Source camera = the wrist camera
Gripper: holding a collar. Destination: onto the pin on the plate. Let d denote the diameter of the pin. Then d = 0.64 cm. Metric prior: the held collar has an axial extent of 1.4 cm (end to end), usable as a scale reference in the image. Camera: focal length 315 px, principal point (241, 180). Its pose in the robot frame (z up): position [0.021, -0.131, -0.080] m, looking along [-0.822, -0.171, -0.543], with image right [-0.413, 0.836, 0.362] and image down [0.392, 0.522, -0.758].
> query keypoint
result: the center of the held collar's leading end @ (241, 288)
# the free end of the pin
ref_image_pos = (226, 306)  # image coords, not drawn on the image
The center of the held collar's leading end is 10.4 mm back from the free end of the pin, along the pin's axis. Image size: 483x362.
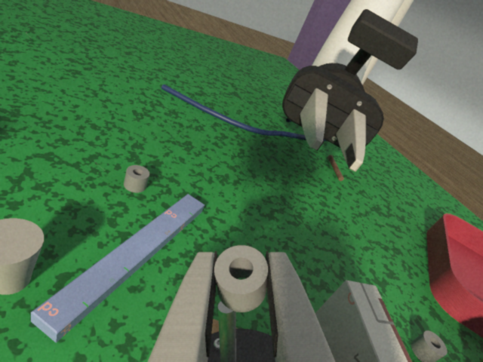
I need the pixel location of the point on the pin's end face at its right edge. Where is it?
(235, 305)
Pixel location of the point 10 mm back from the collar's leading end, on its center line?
(241, 273)
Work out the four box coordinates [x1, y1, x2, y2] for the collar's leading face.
[217, 266, 266, 312]
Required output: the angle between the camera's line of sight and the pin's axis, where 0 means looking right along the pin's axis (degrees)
42.9°
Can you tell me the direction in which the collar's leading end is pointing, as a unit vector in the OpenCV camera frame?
[0.02, 0.70, 0.72]
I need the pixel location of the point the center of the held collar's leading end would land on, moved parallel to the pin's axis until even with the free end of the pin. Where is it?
(241, 310)
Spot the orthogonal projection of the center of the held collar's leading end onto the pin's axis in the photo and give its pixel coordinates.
(226, 284)
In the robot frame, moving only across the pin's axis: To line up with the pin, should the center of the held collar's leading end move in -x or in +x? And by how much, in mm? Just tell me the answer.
+x, 0.6 mm
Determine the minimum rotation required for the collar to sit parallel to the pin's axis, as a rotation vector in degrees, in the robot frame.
[7, -17, -8]
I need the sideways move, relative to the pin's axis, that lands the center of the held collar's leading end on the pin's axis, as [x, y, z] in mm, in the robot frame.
[0.6, -5.3, -2.3]
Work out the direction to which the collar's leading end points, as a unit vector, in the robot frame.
[-0.33, 0.26, -0.91]
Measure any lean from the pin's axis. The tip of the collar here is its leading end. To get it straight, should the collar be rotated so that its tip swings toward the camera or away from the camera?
Toward the camera
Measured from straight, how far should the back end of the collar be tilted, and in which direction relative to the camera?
20.3°, away from the camera
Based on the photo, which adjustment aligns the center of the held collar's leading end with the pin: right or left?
left
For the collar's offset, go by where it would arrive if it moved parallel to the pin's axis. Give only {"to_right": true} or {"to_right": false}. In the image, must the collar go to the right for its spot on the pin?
{"to_right": false}
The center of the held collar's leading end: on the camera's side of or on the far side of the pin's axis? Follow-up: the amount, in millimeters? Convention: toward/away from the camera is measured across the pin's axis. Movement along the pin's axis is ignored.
camera's side, 2.0 mm
